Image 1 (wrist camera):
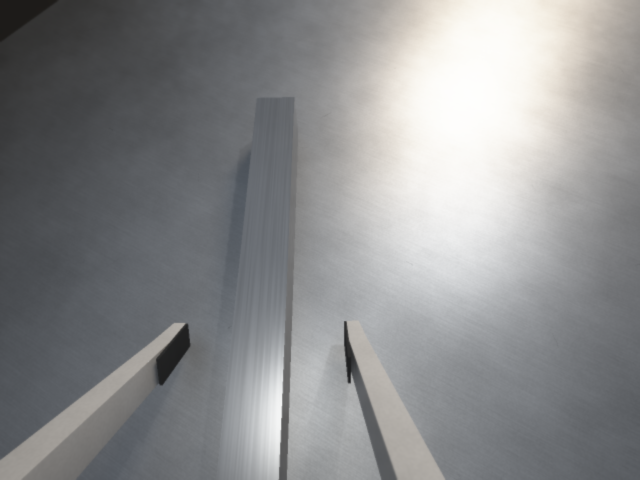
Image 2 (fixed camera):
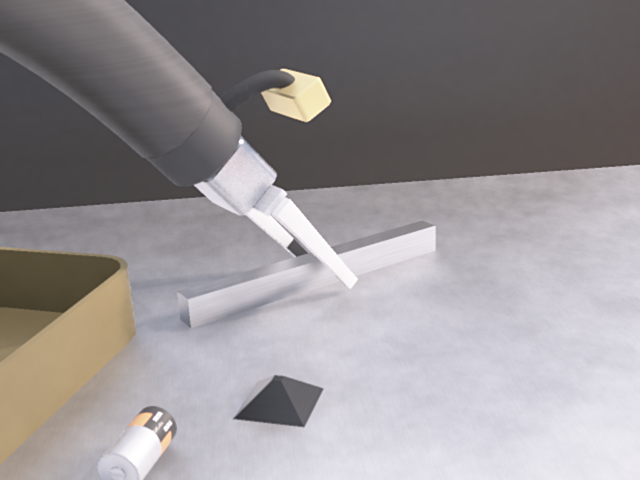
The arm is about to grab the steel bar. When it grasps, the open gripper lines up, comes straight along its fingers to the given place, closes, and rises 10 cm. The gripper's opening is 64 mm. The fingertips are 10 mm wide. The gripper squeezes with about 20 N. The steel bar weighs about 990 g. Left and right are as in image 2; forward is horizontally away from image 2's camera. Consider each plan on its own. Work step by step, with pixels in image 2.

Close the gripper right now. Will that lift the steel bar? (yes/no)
Open fingertips: (308, 260) and (349, 281)
Their height above the table: 8 mm
Way in: clear.
The fingers overlap it by 27 mm from their tips.
Width at the pads: 19 mm
Once gripped, the pads press on it head-on.
Weight: about 990 g
Center of mass: (317, 269)
The pads can hold that.
Answer: yes

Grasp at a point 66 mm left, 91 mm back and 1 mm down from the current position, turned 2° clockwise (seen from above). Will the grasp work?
Open fingertips: (226, 305) and (265, 334)
Their height above the table: 8 mm
Way in: a finger hits the steel bar at (197, 290).
Answer: No.

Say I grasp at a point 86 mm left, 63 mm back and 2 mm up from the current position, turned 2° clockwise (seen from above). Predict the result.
Open fingertips: (206, 289) and (242, 315)
Their height above the table: 10 mm
Way in: clear.
The fingers overlap it by 24 mm from their tips.
Width at the pads: 20 mm
Once gripped, the pads press on it head-on.
Weight: about 990 g
Center of mass: (317, 269)
That's more twist than the pads can resist.
Answer: It swings in the fingers, since they grip too far from its center of mass.

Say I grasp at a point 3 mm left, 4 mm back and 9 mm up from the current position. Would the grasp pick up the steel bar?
Open fingertips: (304, 252) and (345, 273)
Their height above the table: 17 mm
Way in: clear.
The fingers overlap it by 15 mm from their tips.
Width at the pads: 19 mm
Once gripped, the pads press on it head-on.
Weight: about 990 g
Center of mass: (317, 269)
The pads can hold that.
Answer: Yes

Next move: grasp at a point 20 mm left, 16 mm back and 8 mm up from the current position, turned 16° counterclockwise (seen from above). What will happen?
Open fingertips: (277, 262) and (333, 278)
Their height above the table: 16 mm
Way in: clear.
The fingers overlap it by 17 mm from their tips.
Width at the pads: 24 mm
Once gripped, the pads press on it about 15° from head-on.
Weight: about 990 g
Center of mass: (317, 269)
That's more twist than the pads can resist.
Answer: It swings in the fingers, since they grip too far from its center of mass.

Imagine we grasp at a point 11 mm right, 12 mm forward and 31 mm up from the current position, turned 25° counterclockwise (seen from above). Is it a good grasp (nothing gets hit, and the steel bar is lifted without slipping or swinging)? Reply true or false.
Open fingertips: (308, 227) and (372, 237)
Their height above the table: 39 mm
Way in: clear.
Between the pads: nothing. They close 14 mm short of it.
Answer: false

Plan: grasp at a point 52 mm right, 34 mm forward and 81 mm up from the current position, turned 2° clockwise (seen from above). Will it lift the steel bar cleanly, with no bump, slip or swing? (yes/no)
Open fingertips: (361, 162) and (405, 176)
Their height above the table: 89 mm
Way in: clear.
Between the pads: nothing. They close 80 mm short of it.
Answer: no
